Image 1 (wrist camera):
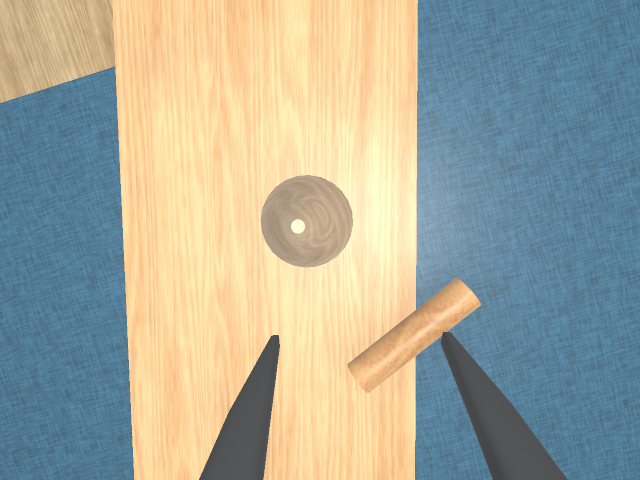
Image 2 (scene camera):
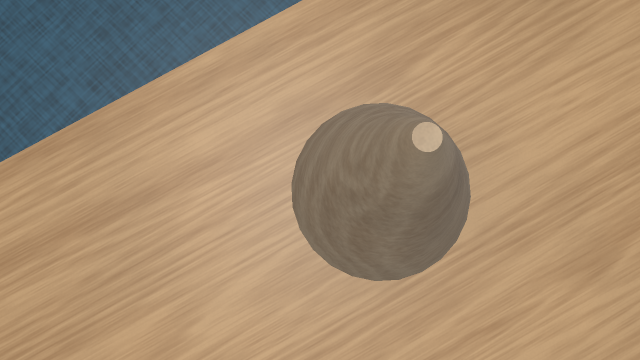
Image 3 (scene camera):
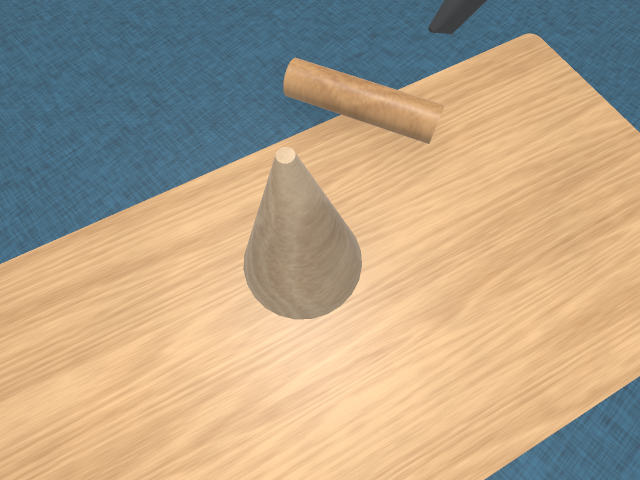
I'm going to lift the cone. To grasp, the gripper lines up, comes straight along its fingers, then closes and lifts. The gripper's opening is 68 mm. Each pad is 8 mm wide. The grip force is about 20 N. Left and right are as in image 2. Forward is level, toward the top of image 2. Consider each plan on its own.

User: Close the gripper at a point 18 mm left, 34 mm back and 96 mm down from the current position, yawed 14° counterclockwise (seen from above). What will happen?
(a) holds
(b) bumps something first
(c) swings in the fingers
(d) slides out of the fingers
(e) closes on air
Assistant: d

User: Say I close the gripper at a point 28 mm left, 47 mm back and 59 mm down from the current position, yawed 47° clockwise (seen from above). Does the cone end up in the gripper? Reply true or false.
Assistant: true

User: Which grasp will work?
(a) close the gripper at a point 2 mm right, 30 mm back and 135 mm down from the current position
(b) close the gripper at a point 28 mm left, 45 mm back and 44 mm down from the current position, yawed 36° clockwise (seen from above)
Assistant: (b)

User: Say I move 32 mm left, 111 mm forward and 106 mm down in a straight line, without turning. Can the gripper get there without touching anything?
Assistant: Yes.

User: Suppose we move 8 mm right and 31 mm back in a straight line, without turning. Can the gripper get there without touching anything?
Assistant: Yes.

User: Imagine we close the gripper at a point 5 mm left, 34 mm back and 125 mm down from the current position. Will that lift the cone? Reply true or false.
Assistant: false

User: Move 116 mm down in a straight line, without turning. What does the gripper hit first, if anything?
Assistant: Nothing

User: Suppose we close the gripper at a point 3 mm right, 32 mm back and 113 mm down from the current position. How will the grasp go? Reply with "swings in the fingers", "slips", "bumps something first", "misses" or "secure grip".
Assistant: misses

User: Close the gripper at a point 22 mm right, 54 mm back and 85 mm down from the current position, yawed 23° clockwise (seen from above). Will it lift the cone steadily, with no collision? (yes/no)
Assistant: no

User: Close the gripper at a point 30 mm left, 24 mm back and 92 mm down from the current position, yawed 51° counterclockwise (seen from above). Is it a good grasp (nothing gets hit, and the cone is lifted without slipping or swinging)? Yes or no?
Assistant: No
